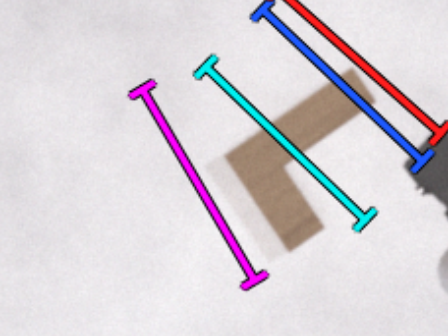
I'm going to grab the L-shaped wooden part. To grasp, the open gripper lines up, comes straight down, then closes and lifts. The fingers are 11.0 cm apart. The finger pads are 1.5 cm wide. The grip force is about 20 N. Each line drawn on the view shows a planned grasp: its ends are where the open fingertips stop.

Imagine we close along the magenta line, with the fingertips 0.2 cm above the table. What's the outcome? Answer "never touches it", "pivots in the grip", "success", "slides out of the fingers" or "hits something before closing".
never touches it
